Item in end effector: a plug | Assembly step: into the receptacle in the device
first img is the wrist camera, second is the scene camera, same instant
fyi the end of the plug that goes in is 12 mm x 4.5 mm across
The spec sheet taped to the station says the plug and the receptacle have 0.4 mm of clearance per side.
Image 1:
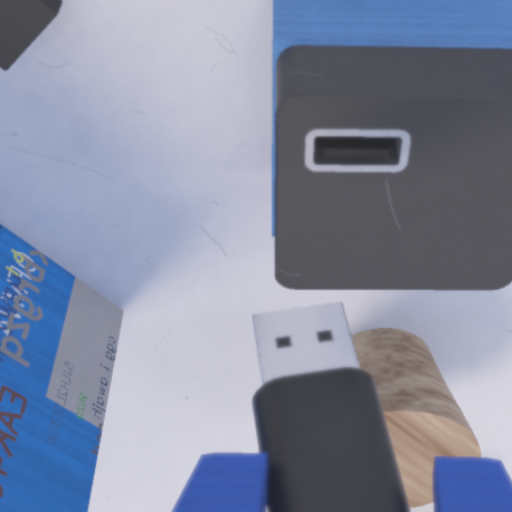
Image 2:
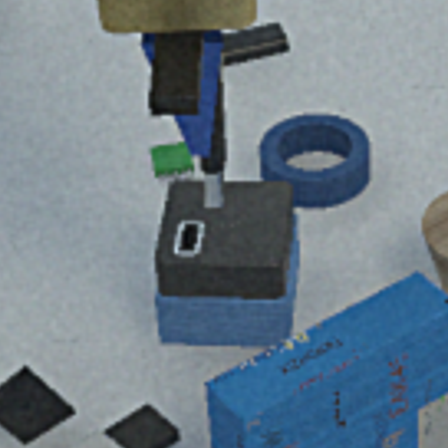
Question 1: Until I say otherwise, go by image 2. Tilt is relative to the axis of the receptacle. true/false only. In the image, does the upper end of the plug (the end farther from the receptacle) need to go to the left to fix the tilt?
true

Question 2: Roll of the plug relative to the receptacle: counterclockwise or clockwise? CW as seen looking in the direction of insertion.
counterclockwise

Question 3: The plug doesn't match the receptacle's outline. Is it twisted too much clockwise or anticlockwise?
anticlockwise

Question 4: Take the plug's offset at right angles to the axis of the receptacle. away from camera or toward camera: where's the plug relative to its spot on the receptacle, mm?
toward camera, 10 mm

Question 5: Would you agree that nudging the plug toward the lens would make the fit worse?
Yes

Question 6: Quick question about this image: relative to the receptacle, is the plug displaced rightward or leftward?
It's displaced rightward.

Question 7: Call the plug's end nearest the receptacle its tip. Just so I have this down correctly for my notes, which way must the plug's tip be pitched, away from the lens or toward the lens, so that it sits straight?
Away

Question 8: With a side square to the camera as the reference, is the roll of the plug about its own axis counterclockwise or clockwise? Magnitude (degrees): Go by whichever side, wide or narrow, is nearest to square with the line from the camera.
Can't tell exactly from this view: probably between 13.0° clockwise and 17.0° counterclockwise. A closer look or another angle would help.

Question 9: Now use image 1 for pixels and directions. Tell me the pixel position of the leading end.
(297, 317)

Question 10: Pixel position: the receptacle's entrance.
(357, 150)

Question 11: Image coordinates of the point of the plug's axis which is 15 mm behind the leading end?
(317, 409)

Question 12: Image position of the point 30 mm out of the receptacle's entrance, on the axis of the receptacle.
(374, 301)

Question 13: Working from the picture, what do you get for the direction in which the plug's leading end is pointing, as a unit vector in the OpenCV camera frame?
[-0.17, -0.67, 0.72]

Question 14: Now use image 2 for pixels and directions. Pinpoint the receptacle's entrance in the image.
(189, 238)

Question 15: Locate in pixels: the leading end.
(215, 197)

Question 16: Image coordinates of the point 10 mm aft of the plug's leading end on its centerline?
(213, 168)

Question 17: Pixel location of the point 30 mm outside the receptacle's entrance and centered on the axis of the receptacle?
(180, 159)

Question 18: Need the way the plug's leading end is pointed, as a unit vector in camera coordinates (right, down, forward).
[0.08, 0.88, 0.48]

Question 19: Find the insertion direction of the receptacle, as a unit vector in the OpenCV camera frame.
[0.10, 0.80, 0.59]

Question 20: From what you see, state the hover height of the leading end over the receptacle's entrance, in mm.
23

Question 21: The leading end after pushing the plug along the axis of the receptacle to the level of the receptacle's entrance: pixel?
(221, 258)

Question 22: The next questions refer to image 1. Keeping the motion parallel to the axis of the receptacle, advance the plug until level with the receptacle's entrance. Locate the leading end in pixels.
(295, 206)

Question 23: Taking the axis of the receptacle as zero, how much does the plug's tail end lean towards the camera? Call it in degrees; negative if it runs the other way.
-0.9
